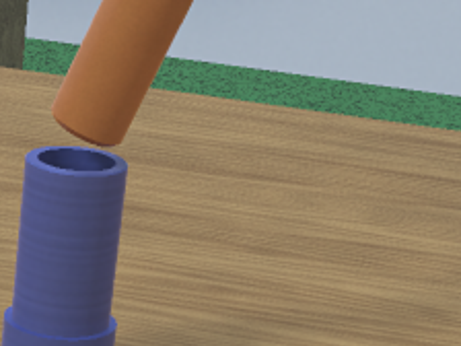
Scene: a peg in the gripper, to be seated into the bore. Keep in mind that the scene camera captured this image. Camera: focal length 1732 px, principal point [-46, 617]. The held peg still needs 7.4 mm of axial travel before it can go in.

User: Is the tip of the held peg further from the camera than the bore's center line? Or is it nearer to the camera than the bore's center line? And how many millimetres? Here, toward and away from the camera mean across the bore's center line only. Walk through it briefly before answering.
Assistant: Tip at [83, 130], bore at [76, 159]
Gap along the axis ≈ 7.4 mm
Pushed straight in, it lands at [80, 158]
Its miss has a component of 1.3 px further from the camera
Scale that way ≈ 1.06 px/mm
Offset = 1.3 / 1.06 = 1.2 mm
Final answer: 1.2 mm further

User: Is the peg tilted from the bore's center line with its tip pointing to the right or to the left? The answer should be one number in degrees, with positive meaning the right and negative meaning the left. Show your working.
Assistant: Tip at [83, 130]
30 mm back along its center line: [137, 20]
If it were straight, that would be at [96, 8]
The difference has a component of 42.2 px to the right
At about 4.06 px/mm, that's 42.2 / 4.06 = 10.4 mm
Its rear end leans asin(10.4 / 30) = 20° that way, so its tip points to the left
Final answer: -20
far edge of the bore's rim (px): [78, 149]
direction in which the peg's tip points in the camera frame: [-0.40, 0.75, 0.52]
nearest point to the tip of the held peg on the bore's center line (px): [79, 131]
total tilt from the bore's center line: 20°
